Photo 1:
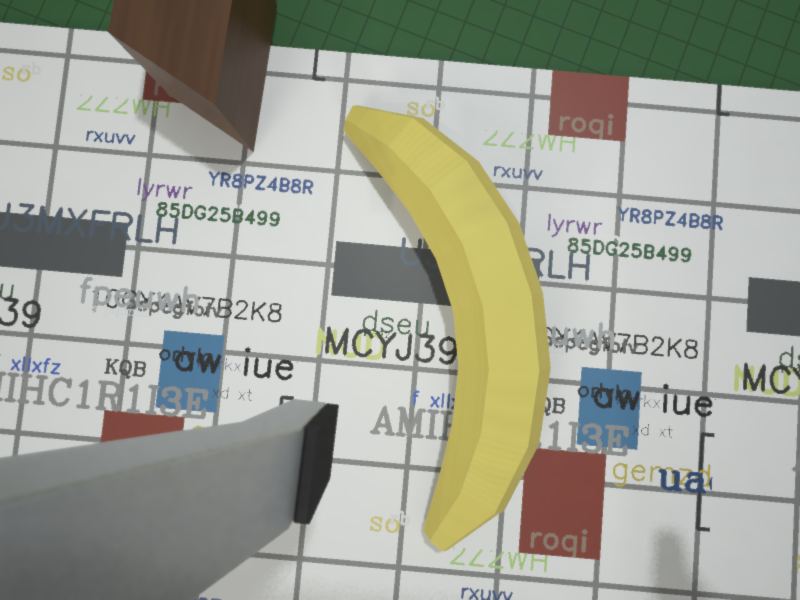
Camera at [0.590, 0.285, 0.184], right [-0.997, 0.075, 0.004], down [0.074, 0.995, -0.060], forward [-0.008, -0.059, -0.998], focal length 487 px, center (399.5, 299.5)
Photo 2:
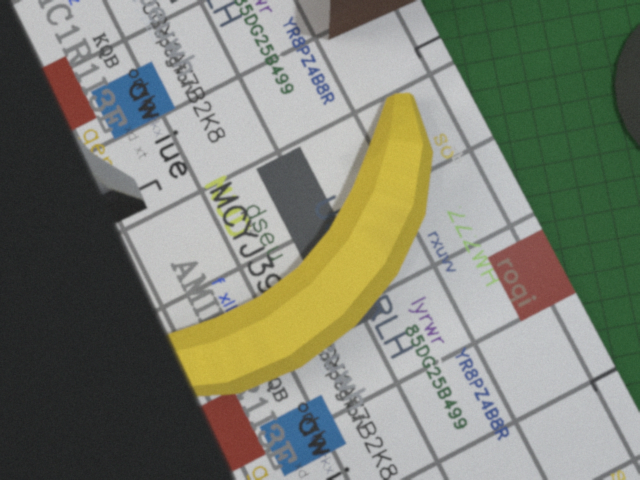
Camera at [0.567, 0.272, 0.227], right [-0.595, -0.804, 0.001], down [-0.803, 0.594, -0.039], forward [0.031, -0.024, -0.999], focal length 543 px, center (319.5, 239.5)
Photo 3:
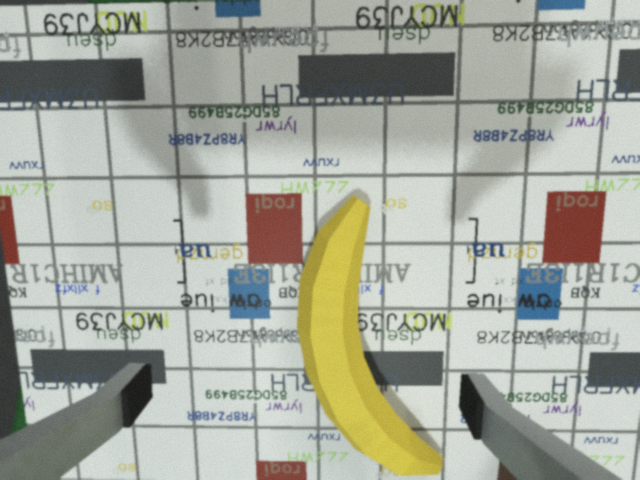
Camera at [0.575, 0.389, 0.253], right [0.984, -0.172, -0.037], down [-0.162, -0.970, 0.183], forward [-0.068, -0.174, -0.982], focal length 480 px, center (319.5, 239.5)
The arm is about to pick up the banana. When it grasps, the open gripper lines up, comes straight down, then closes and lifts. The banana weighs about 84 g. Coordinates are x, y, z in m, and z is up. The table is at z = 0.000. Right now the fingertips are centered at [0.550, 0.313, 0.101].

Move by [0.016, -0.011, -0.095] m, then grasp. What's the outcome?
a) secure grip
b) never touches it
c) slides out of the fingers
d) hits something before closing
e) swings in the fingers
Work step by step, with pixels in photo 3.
Open fingertips: [252, 312] and [448, 317]
Their height above the table: 0.006 m
Way in: clear.
The fingers overlap it by 0.022 m from their tips.
Width at the pads: 0.032 m
Once gripped, the pads press on it head-on.
Weight: about 84 g
Center of mass: [351, 359], 0.024 m horizontally from the middle of where it's gripped
The pads can hold that.
Answer: a

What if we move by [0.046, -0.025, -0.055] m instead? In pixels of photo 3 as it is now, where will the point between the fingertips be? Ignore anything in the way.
[421, 362]
